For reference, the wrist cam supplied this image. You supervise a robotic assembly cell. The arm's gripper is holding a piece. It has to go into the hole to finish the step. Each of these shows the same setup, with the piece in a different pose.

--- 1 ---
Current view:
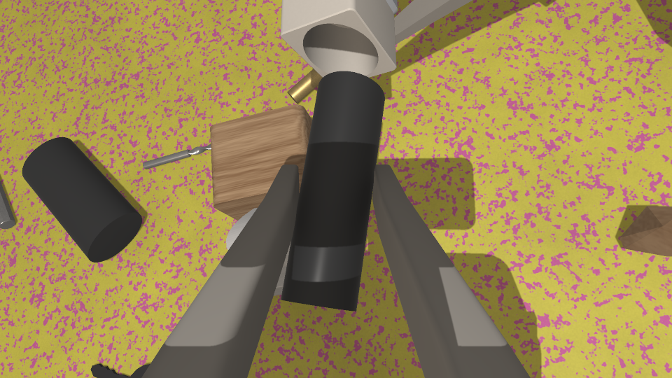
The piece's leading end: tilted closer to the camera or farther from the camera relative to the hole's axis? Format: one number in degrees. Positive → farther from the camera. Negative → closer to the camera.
-4
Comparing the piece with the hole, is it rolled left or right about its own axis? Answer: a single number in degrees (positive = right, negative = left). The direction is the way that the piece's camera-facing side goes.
22
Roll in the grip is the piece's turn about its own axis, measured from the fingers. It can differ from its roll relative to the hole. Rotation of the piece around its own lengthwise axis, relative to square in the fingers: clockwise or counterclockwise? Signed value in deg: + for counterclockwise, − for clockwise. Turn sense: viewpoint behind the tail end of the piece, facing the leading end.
7
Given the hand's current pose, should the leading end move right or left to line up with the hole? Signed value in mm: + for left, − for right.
3.4
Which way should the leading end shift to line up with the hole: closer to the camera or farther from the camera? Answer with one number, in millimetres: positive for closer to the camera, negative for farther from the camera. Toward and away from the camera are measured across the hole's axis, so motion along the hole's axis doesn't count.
4.5
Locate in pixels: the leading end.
(351, 95)
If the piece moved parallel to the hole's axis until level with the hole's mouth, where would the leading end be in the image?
(351, 60)

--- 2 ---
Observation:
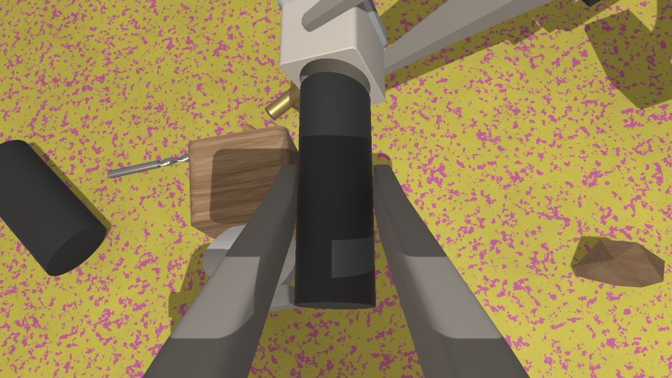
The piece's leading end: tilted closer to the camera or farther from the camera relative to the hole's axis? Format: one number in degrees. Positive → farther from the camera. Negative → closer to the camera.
0
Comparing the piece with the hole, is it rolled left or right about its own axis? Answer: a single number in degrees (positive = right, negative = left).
0
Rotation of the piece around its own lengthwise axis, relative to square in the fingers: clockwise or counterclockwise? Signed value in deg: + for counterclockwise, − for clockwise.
21
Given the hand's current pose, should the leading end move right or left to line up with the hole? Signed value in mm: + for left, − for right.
0.1
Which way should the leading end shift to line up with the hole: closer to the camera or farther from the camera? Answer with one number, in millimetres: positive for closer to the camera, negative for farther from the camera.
-0.1
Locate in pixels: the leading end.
(336, 97)
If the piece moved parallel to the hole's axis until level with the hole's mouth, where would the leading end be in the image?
(336, 84)

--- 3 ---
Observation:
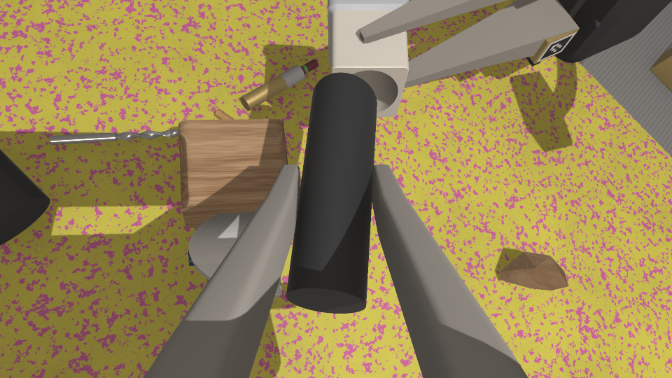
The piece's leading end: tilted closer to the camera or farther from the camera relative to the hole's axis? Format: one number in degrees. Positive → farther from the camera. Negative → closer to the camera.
8
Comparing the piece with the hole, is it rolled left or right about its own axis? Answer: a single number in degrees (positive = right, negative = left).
-7
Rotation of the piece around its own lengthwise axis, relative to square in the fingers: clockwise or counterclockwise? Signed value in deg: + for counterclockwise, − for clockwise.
6
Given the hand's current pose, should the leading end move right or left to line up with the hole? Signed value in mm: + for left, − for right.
-8.4
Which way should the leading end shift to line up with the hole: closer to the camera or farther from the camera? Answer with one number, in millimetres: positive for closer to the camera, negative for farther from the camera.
-10.3
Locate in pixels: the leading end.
(344, 103)
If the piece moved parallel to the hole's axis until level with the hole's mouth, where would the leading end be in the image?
(344, 81)

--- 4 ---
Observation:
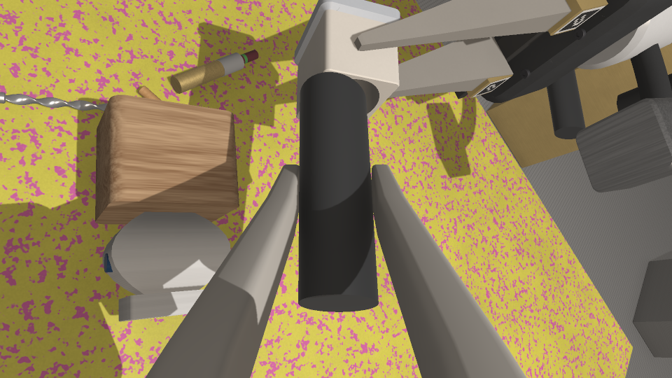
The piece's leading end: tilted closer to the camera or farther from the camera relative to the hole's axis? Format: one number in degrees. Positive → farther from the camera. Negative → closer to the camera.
5
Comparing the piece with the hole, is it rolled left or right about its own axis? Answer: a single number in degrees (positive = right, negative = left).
-31
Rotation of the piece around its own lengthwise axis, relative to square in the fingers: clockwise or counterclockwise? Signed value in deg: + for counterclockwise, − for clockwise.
11
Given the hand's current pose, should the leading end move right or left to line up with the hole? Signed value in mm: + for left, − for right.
-4.0
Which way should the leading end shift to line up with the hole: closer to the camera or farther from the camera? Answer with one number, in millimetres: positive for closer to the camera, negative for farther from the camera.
-4.5
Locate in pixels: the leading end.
(333, 100)
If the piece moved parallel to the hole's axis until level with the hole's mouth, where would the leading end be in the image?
(333, 97)
